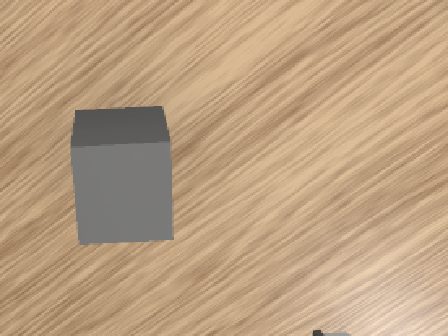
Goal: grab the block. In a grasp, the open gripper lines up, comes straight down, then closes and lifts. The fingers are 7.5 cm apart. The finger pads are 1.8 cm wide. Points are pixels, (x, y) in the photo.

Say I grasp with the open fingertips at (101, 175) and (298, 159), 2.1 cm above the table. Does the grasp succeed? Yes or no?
No
